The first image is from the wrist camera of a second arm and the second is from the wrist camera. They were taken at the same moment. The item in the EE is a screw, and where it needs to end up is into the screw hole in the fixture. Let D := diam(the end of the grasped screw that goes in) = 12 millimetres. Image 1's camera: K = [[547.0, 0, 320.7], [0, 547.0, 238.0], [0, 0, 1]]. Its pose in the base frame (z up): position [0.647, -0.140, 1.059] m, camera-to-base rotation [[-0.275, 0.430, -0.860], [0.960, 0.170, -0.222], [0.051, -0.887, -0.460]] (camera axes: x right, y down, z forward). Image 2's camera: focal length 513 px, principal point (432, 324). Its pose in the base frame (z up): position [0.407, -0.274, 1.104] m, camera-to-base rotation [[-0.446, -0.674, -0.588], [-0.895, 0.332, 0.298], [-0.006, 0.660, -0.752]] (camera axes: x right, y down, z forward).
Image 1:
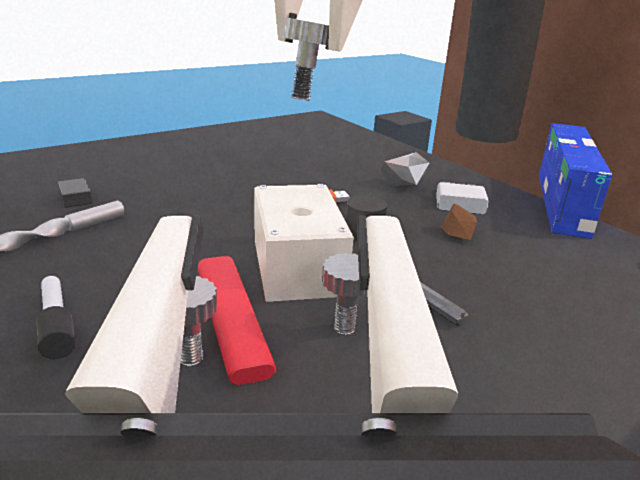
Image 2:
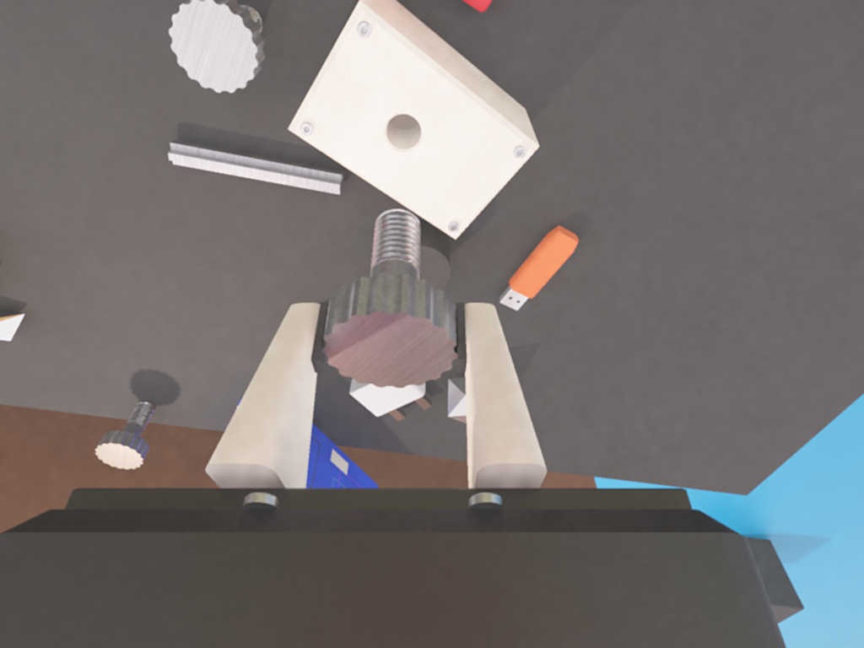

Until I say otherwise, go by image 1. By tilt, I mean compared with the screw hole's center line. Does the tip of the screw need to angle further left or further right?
Further right
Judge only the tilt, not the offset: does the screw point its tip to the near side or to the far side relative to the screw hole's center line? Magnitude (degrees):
Near side, 8°
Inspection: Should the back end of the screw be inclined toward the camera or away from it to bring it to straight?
The back end should be inclined 8° toward the camera.
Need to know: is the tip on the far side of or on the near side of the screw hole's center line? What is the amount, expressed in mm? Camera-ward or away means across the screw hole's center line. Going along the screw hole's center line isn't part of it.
Near side, 0.4 mm
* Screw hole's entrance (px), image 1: (301, 211)
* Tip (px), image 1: (300, 99)
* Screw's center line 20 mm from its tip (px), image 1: (306, 62)
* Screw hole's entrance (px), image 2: (403, 133)
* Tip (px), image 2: (398, 224)
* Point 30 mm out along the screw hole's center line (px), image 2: (399, 168)
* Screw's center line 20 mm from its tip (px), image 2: (394, 281)
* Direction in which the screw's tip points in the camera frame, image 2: [0.00, -0.79, 0.61]
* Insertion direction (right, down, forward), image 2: [0.01, -0.66, 0.75]
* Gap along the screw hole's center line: 70.1 mm
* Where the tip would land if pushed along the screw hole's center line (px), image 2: (408, 126)
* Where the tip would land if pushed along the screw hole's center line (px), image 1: (296, 211)
